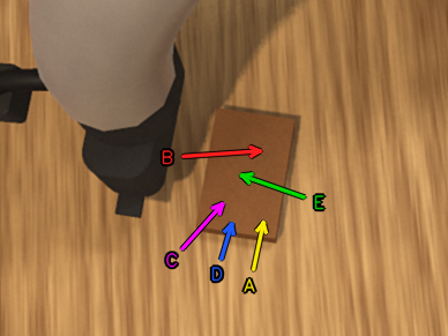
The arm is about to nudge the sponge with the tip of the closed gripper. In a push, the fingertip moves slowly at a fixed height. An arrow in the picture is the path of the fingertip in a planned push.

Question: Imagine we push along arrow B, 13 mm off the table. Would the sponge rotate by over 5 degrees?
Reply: Yes

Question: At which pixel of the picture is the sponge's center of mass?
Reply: (246, 175)

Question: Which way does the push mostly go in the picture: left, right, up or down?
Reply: right

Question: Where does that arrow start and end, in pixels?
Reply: From (183, 156) to (259, 151)
